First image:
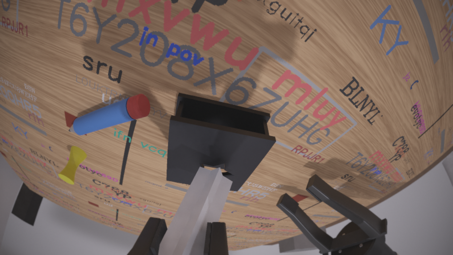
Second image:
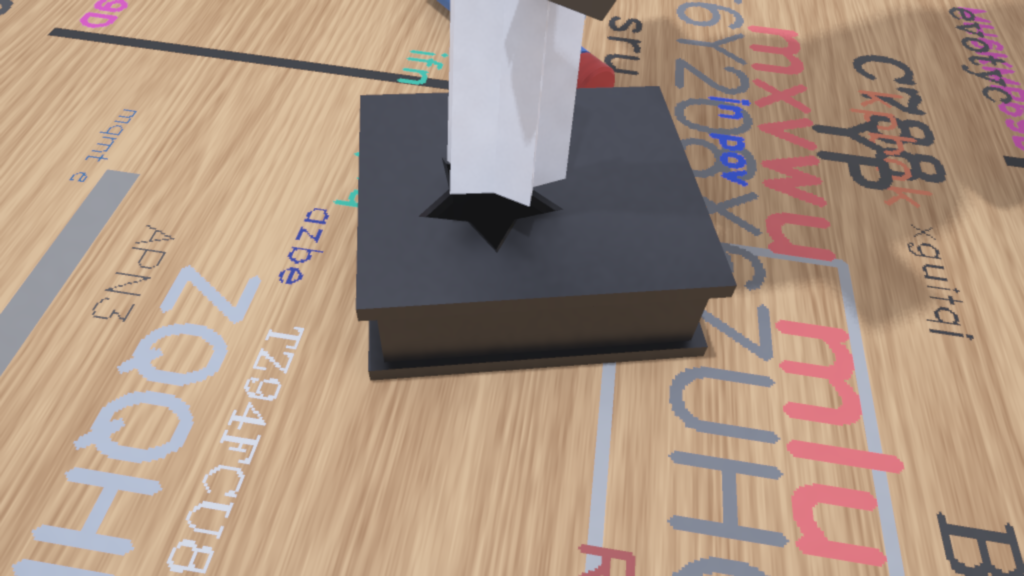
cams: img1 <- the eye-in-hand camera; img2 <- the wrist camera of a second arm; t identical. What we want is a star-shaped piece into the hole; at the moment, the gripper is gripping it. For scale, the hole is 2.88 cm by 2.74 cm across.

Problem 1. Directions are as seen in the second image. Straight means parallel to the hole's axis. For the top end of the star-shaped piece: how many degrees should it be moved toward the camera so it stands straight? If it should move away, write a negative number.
+18°
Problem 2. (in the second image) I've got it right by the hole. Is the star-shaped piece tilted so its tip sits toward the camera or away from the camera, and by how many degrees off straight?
Tip toward the camera, 18°
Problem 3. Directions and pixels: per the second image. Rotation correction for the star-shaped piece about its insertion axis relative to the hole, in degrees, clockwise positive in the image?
+17
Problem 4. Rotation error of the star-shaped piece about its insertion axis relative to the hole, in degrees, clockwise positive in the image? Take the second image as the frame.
-17
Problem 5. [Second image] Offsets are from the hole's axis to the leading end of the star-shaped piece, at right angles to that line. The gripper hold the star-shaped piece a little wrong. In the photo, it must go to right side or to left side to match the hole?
Left side
